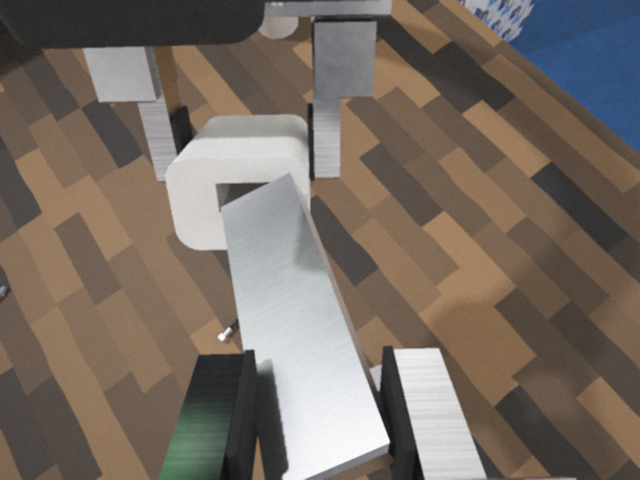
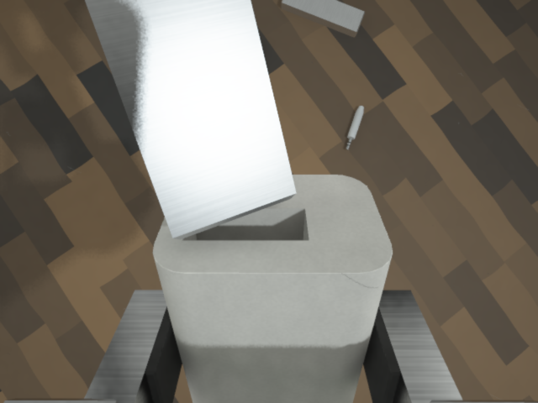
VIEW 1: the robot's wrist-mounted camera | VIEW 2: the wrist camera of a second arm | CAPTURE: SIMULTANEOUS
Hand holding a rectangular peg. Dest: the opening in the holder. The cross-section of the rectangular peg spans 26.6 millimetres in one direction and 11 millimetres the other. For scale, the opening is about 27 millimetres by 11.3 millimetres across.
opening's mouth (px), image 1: [255, 197]
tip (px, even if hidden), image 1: [261, 198]
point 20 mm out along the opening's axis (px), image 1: [247, 222]
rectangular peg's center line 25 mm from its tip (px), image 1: [275, 248]
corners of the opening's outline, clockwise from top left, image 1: [215, 183], [291, 181], [293, 210], [219, 212]
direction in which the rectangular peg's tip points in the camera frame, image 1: [-0.26, -0.69, 0.68]
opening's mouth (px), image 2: [247, 223]
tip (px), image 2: [232, 213]
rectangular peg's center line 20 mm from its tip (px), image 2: [204, 121]
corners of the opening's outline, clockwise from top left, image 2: [191, 208], [305, 208], [309, 240], [182, 240]
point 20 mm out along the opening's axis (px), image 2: [242, 143]
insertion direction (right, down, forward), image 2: [0.01, 0.81, 0.58]
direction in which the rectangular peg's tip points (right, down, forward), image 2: [0.24, 0.92, 0.31]
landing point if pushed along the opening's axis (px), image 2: [233, 227]
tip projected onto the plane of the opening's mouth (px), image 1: [263, 194]
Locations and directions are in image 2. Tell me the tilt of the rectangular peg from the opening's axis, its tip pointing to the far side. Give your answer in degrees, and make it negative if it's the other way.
-18.1
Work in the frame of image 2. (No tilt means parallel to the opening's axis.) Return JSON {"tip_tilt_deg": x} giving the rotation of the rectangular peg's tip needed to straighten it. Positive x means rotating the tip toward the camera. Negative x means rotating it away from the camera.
{"tip_tilt_deg": -18.1}
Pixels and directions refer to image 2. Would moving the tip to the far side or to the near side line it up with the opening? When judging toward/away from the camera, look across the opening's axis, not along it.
far side
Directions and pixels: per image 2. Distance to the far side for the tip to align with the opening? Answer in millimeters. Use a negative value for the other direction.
+0.9
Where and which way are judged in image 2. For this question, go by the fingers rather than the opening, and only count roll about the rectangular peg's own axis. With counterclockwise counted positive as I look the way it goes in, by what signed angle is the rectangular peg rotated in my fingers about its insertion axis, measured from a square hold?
21.3°
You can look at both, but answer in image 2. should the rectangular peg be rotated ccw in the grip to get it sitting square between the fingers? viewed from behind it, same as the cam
no
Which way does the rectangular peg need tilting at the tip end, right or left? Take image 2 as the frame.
Left
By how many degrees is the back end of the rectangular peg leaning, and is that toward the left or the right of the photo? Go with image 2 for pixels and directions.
11.9°, toward the left.
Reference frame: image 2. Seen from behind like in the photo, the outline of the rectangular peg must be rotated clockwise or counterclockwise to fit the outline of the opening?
clockwise
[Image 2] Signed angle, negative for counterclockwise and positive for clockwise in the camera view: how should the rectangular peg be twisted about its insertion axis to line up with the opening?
23.4°
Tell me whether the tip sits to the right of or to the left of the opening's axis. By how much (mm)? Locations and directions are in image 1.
2.4 mm right
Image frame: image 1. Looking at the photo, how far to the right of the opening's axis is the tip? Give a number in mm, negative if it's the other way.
+2.4
